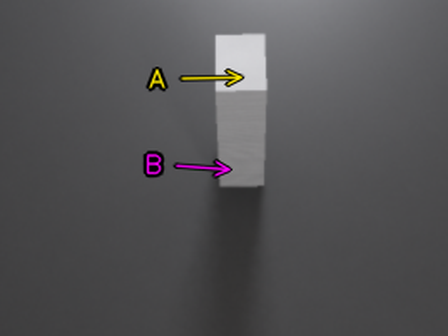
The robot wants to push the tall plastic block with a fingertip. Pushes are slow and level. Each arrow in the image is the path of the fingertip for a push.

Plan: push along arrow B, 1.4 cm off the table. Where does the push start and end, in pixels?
From (176, 165) to (229, 169)

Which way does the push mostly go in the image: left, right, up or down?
right

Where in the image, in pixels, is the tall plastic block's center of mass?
(240, 114)

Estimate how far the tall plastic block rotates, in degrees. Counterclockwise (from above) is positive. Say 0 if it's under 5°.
18
